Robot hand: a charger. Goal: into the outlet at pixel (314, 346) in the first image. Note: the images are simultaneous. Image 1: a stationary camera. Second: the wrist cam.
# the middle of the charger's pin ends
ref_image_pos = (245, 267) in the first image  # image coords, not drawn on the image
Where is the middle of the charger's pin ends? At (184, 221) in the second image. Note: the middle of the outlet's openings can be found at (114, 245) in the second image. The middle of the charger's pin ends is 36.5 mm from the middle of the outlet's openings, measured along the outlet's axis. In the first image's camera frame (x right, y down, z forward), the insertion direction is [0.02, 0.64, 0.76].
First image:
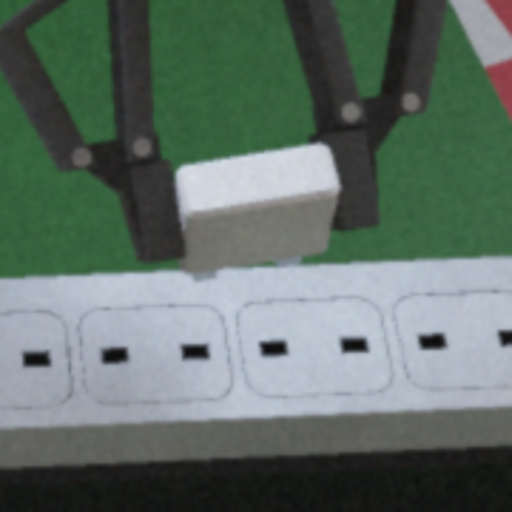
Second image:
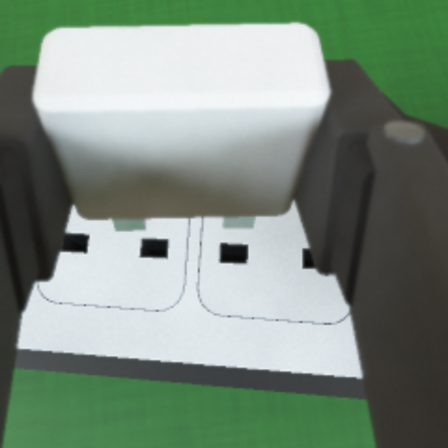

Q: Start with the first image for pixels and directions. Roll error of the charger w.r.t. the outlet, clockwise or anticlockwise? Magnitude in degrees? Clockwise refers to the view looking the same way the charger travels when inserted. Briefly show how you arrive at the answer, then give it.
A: Across its tip, its midline runs from (191, 276) to (298, 258)
Matched to the outlet, that would run from (190, 271) to (299, 263)
So it's rolled about 6° anticlockwise
Answer: Anticlockwise, 6°
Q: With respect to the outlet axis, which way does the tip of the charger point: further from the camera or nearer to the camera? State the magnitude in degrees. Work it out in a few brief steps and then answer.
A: If it were straight, the charger would be seen about 38° from end-on
It's seen about 25° from end-on
Its tail end leans 38 - 25 = 13° nearer to the camera, so its tip points further from the camera
Answer: Further, 13°
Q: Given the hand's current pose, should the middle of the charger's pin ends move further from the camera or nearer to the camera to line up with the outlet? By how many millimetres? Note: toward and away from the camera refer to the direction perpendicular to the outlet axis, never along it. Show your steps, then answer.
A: The first image: tip at (245, 267), outlet at (314, 346)
The second image: tip at (184, 221), outlet at (114, 245)
Let g be the gap along the axis, d the offset away from the first image's camera, and s the offset to the right in the first image
s ≈ -21.3 mm
In the first image it looks 17.0 mm out along the axis: 0.59 g + 0.81 d + 0.02 s = 17.0
In the second image it looks -13.3 mm across the axis (down is positive): 0.91 d + 0.41 s = -13.3
Solving: g = 36.4 mm, d = -5.0 mm
Answer: Further, 5.0 mm
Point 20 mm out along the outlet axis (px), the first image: (322, 303)
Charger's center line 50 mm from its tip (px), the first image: (257, 180)
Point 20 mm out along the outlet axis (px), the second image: (98, 229)
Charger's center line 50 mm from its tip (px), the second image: (181, 62)
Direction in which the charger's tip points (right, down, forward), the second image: [0.00, 0.56, 0.83]
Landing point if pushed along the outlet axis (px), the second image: (194, 252)
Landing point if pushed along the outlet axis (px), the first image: (233, 348)
